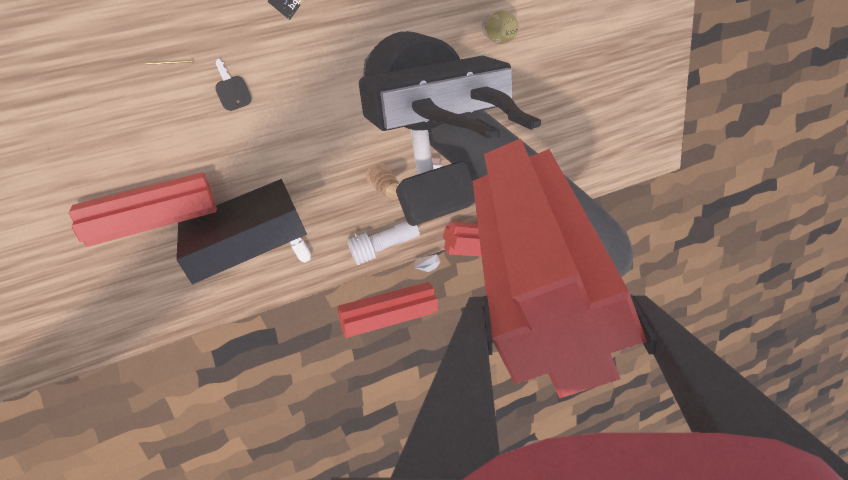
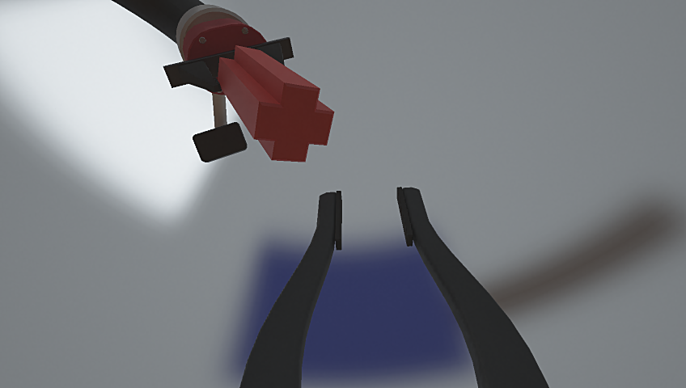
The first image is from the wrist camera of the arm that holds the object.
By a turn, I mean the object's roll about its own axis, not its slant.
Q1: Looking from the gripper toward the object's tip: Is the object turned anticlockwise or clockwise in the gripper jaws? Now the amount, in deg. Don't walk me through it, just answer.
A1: anticlockwise, 23°
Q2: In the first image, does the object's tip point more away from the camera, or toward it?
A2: away
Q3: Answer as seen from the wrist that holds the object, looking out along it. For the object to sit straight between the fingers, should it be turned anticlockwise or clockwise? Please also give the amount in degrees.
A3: clockwise, 23°
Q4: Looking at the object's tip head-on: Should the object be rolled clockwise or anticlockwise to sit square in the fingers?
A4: anticlockwise
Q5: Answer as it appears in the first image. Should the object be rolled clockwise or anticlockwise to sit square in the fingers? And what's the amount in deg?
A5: clockwise, 23°
